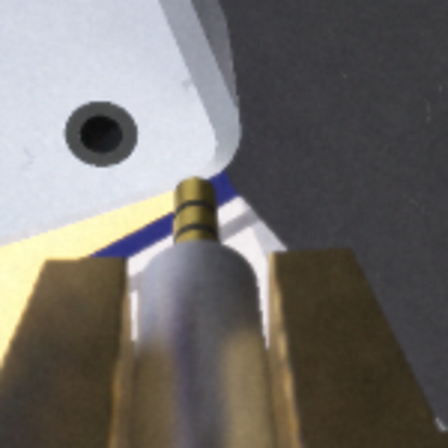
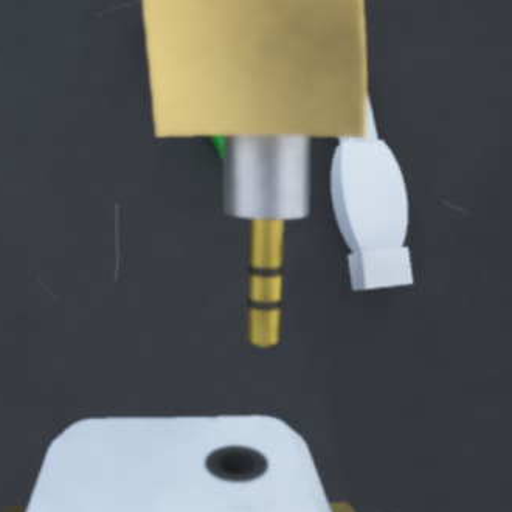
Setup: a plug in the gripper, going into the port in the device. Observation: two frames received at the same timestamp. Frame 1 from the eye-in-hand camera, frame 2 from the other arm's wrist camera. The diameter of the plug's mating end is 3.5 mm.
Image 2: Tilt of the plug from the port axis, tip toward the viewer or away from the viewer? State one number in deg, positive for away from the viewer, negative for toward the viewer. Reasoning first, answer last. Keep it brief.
If it were straight, the plug would be seen about 68° from end-on
It's seen about 68° from end-on
Its back end leans 68 - 68 = 0°
Answer: 0

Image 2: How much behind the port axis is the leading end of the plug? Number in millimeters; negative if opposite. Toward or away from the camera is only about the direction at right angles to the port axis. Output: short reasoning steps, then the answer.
Image 2: tip at (262, 342), port at (236, 463)
Image 1: tip at (194, 192), port at (101, 134)
Let g be the gap along the axis, d the offset away from image 2's camera, and s the offset to the right in image 2
s ≈ 2.1 mm
In image 2 it looks 12.8 mm out along the axis: 0.82 g + 0.57 d - 0.01 s = 12.8
In image 1 it looks 8.2 mm across the axis (right is positive): 0.93 d + 0.37 s = 8.2
Solving: g = 10.1 mm, d = 8.0 mm
Answer: 8.0

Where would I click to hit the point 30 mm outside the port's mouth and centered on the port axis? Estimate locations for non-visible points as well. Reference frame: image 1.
(71, 338)

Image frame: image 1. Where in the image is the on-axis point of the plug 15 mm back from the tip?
(198, 298)

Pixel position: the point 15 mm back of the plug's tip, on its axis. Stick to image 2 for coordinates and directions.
(266, 201)

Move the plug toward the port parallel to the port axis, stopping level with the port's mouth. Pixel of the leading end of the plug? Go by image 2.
(258, 424)

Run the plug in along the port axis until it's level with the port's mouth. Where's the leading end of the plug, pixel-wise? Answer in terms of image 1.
(193, 136)

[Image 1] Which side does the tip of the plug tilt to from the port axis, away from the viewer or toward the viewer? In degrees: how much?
0°
